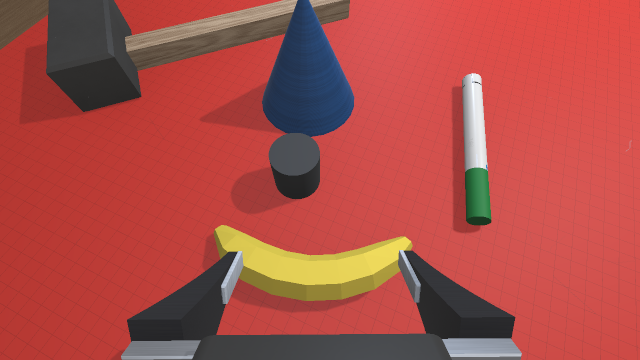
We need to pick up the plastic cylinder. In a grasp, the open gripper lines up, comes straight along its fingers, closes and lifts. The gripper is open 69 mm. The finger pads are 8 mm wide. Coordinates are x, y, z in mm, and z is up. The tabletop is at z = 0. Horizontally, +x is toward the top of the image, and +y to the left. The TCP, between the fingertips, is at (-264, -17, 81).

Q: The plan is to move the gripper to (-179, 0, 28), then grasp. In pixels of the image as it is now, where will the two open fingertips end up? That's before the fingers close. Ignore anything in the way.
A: (248, 160) and (344, 159)

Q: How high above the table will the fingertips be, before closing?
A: 28 mm

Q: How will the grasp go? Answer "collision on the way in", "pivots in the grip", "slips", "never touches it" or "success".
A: success

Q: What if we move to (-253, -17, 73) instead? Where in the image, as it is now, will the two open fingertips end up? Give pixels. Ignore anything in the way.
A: (249, 241) and (392, 240)

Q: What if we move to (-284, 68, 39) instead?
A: (94, 318) and (224, 317)

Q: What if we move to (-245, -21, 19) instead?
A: (273, 255) and (381, 254)
